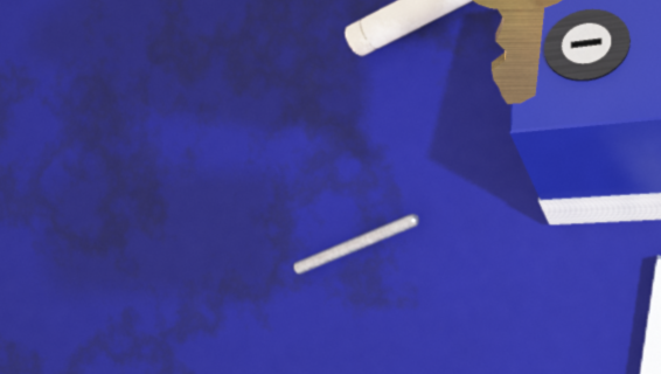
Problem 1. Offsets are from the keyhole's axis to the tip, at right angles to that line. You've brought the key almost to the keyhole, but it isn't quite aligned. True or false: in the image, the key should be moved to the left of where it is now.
False

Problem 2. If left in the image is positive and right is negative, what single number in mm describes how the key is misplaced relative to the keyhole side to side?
+21.0 mm

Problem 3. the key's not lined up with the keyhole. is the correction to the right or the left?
to the right

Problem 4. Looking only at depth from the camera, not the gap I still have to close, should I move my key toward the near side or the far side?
Toward the far side.

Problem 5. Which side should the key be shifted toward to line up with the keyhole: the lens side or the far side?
the far side

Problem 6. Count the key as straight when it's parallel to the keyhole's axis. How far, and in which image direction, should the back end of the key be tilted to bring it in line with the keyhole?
14° to the left

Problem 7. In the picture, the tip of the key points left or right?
left

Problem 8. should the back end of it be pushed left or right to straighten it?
left
